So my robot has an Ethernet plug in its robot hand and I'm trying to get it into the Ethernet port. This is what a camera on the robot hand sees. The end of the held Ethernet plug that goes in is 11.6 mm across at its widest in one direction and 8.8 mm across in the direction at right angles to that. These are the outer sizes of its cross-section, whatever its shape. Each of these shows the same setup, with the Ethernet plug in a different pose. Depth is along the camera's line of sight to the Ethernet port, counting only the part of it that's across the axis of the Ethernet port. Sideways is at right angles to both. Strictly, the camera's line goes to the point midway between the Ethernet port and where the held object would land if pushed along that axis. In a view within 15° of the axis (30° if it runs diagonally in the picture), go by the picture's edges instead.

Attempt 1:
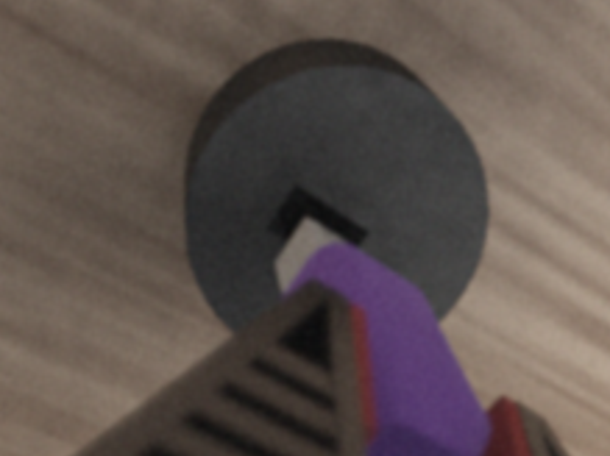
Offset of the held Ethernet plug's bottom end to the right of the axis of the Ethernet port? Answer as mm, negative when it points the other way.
0

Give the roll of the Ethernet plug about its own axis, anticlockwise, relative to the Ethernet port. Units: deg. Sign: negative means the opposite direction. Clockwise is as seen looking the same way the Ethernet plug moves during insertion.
0.0

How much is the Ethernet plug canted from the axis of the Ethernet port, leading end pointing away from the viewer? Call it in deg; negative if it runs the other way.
0.0

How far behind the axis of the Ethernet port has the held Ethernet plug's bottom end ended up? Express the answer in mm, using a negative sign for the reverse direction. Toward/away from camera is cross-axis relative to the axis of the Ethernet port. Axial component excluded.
0
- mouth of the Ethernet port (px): (318, 230)
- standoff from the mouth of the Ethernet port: 12 mm

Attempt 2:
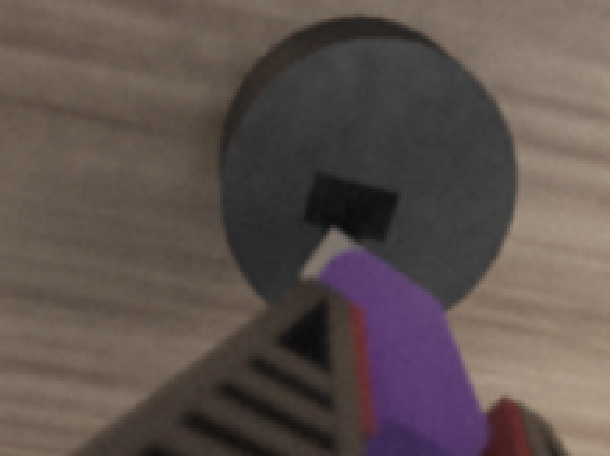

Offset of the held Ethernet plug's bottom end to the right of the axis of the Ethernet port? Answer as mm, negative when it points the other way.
-2

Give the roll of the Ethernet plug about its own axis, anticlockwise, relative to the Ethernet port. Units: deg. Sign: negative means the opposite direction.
-19.2

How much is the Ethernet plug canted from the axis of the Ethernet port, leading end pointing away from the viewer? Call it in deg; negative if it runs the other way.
2.9

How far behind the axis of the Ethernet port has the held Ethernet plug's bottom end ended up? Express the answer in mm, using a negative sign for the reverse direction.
2
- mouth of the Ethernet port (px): (351, 208)
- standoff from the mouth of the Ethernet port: 17 mm

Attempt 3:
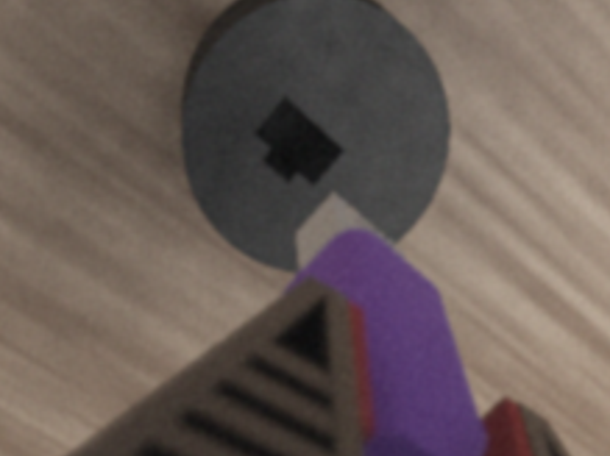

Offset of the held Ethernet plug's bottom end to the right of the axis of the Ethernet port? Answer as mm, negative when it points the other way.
1

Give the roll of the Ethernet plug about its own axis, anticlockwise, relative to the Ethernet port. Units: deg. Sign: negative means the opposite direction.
1.0

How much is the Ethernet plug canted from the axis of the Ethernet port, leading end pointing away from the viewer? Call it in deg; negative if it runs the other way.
-2.6

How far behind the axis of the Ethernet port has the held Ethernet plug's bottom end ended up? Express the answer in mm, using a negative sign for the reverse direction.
3
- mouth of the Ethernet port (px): (299, 142)
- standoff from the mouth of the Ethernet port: 36 mm

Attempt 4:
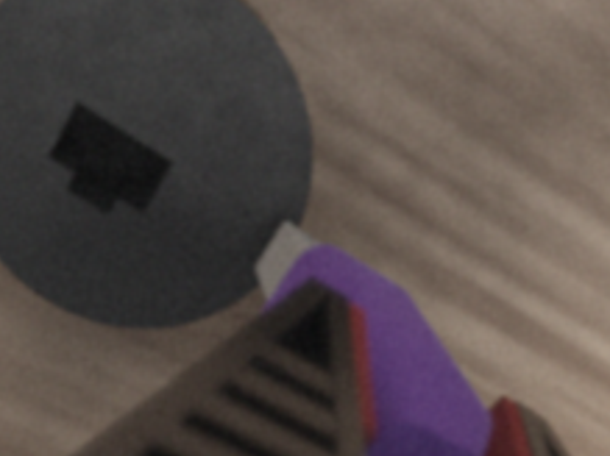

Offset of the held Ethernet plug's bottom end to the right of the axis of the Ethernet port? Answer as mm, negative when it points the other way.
22

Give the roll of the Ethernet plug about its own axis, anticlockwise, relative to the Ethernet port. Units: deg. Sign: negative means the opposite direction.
0.0

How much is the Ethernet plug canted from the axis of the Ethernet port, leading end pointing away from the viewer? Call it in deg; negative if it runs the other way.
-3.0

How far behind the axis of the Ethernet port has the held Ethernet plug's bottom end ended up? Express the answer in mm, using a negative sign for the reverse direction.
13
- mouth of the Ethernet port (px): (111, 159)

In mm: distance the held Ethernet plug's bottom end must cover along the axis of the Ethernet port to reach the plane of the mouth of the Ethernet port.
Unclear from nearly end-on: probably 0 to 3 mm. A side view would settle it.
